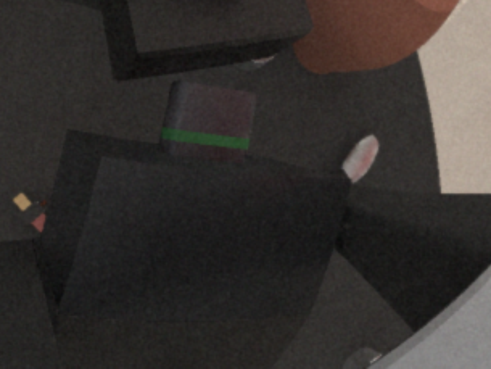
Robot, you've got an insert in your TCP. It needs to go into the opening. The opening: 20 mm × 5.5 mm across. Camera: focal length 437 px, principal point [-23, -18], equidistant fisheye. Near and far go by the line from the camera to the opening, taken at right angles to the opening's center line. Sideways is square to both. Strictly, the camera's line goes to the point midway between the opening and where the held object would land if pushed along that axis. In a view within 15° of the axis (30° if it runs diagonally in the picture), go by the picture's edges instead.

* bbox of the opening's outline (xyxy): [155, 54, 236, 71]
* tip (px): [215, 87]
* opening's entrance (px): [197, 63]
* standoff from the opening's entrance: 0.69 cm

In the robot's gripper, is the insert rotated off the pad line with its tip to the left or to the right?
right

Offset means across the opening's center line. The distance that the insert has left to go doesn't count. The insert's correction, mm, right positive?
-2.7 mm
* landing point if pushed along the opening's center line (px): [208, 55]

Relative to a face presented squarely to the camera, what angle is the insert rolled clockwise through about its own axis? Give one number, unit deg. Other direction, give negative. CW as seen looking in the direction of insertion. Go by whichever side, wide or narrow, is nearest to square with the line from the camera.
27

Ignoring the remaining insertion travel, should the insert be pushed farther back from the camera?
Yes.

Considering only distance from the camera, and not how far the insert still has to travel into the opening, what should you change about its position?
Move it farther from the camera
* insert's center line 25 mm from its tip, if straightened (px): [235, 210]

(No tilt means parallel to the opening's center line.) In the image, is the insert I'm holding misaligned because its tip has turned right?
Yes

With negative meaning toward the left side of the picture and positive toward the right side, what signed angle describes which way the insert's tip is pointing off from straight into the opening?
+21°
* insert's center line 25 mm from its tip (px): [189, 209]
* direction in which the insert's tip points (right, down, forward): [0.22, -0.96, 0.20]

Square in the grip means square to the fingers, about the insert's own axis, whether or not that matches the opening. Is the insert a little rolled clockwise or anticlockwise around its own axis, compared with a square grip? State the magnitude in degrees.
2° anticlockwise

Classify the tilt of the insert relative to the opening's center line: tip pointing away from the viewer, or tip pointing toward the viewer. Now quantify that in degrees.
4° toward

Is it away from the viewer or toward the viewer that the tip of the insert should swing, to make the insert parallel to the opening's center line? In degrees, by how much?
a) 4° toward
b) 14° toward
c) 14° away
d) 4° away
d
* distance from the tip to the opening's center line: 0.58 cm
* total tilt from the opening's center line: 22°
